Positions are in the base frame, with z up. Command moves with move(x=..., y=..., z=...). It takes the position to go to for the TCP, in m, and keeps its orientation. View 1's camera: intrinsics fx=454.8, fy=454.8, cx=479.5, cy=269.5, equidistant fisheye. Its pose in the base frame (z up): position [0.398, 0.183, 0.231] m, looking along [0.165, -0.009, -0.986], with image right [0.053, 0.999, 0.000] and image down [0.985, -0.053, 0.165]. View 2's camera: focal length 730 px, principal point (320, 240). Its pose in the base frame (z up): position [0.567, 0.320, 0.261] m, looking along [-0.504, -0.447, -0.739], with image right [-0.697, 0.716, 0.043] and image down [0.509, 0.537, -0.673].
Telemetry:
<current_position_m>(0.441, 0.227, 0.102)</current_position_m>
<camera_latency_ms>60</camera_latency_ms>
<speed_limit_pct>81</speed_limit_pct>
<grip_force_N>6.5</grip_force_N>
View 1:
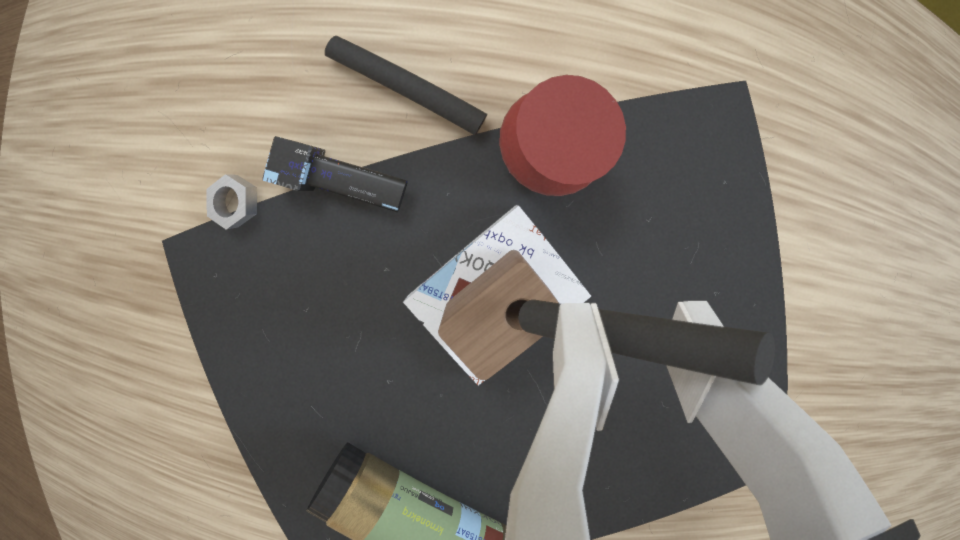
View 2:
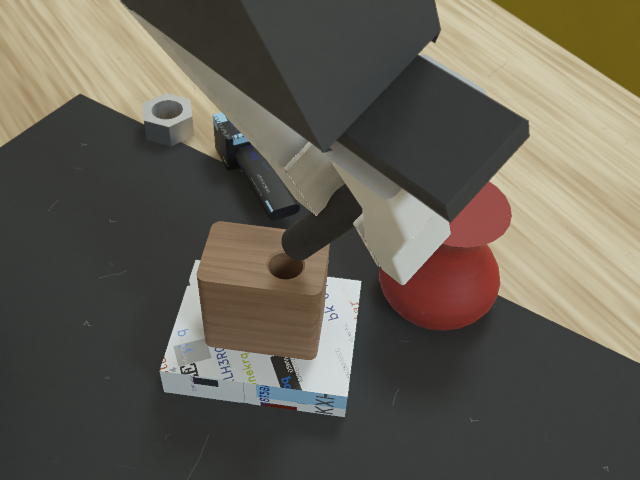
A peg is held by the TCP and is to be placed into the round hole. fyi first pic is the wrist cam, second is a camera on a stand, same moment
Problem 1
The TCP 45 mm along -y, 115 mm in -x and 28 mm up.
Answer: move(x=0.326, y=0.182, z=0.130)
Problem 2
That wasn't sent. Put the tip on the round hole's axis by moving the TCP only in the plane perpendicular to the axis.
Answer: move(x=0.444, y=0.224, z=0.102)
